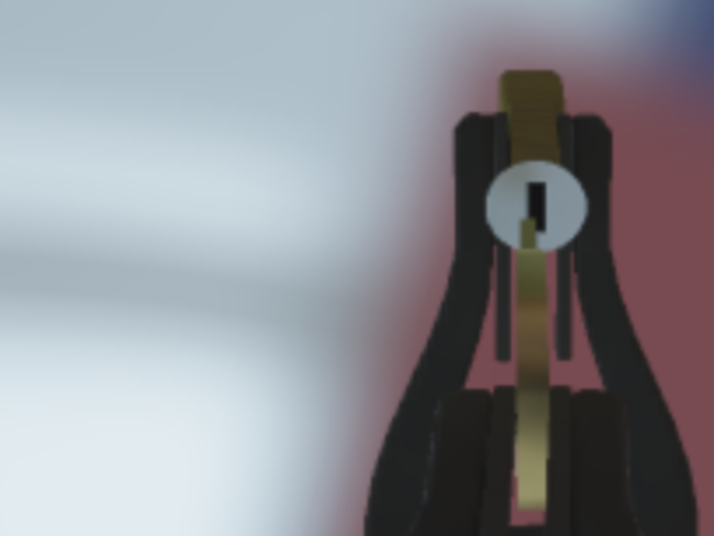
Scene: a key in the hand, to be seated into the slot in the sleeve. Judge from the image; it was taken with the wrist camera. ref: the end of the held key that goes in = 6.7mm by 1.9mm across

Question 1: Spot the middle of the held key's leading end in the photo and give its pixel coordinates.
[527, 233]
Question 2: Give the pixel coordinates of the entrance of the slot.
[536, 207]
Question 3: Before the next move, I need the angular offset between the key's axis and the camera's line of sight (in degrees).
25
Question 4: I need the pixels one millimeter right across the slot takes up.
7.9
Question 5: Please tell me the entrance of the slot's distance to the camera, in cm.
18.6 cm
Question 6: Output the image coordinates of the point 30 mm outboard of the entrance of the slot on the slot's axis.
[543, 319]
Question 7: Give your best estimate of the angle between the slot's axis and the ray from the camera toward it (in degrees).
24
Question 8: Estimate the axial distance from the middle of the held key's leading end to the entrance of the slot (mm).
7.9
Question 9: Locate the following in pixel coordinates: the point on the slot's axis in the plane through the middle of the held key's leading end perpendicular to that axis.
[537, 233]
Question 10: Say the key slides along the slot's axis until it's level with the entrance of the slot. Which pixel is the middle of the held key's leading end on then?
[526, 207]
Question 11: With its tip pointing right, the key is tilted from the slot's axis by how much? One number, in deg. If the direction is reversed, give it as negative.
0
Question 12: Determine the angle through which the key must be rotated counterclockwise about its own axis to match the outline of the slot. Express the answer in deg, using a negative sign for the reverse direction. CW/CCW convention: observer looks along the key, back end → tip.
0
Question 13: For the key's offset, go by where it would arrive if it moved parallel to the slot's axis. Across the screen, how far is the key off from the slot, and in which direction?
1.3 mm to the left
